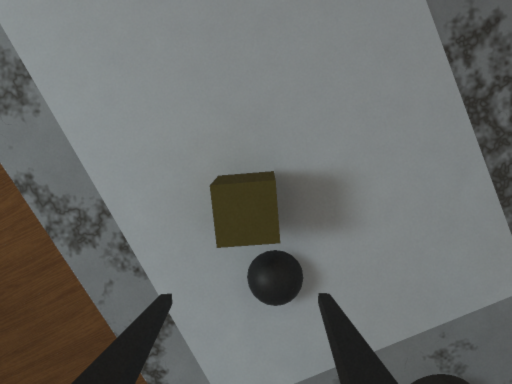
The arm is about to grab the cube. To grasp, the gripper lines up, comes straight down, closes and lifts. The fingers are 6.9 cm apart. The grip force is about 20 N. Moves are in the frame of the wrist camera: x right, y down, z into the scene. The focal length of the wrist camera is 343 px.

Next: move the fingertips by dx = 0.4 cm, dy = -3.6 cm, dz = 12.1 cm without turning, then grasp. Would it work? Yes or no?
Yes

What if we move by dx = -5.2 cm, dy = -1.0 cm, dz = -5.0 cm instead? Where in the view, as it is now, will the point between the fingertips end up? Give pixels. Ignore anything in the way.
(79, 315)

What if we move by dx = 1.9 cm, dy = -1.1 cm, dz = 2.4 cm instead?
(281, 263)

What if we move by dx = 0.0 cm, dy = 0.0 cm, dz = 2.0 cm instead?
(246, 286)

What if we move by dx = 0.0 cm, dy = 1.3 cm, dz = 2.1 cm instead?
(246, 310)

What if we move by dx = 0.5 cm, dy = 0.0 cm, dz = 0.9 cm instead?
(254, 292)

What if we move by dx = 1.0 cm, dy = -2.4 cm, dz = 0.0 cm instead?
(265, 246)

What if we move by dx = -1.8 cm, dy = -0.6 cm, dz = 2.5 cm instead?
(212, 272)

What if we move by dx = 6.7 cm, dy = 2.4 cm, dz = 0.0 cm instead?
(387, 348)
